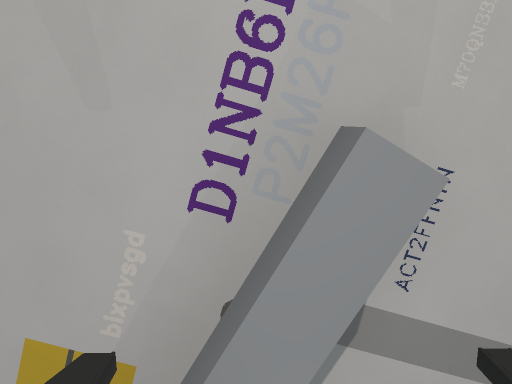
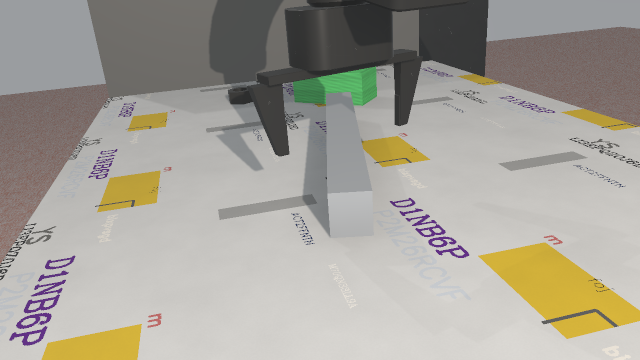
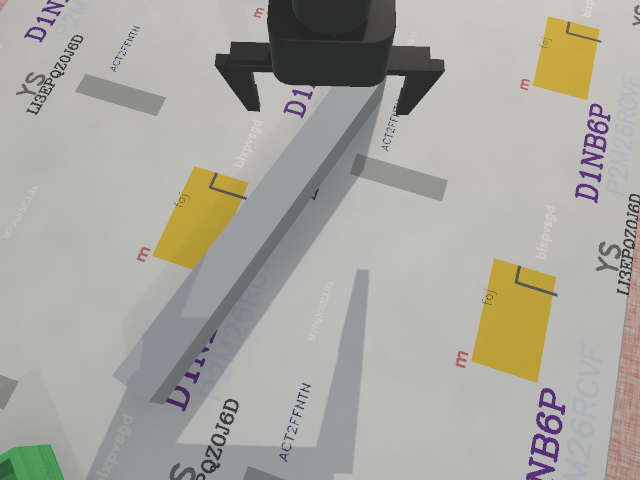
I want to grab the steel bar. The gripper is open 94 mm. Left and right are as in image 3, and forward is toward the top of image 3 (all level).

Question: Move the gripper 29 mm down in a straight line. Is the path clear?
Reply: Yes.
